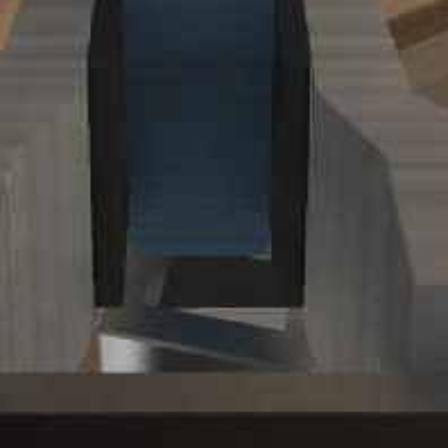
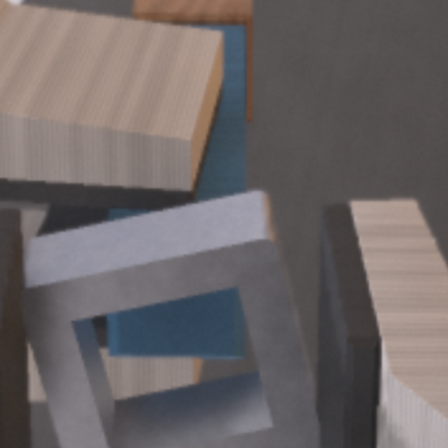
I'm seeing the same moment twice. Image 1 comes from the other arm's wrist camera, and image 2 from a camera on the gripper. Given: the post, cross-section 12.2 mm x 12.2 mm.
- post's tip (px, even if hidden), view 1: (199, 209)
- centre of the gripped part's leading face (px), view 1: (226, 256)
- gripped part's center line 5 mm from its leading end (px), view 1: (226, 292)
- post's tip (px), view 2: (175, 304)
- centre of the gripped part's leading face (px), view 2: (172, 318)
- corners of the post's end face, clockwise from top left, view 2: (115, 252), (234, 254), (234, 356), (118, 354)
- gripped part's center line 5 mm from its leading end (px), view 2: (173, 355)
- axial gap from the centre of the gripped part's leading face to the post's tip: 6 mm
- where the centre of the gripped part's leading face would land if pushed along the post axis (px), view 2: (175, 278)
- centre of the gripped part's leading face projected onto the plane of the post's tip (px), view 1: (227, 209)

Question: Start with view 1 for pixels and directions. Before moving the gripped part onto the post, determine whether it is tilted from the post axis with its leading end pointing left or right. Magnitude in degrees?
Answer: 0°

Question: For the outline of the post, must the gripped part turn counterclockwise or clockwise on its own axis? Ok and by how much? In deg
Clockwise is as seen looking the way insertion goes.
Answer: clockwise, 12°

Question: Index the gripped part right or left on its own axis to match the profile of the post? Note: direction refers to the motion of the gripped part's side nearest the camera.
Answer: right

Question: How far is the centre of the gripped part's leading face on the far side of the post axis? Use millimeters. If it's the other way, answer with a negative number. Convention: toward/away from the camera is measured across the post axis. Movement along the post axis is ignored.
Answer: 0

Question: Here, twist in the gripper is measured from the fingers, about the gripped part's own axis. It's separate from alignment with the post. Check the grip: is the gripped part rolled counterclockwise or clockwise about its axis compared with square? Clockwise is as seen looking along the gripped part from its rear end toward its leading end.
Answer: counterclockwise

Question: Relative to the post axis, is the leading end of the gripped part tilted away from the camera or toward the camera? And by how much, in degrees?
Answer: toward, 3°

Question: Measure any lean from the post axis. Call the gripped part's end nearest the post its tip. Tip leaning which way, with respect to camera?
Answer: Toward the camera.

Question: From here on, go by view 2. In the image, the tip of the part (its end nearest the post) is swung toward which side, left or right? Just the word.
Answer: left

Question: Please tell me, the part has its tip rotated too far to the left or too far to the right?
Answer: Too far to the left.
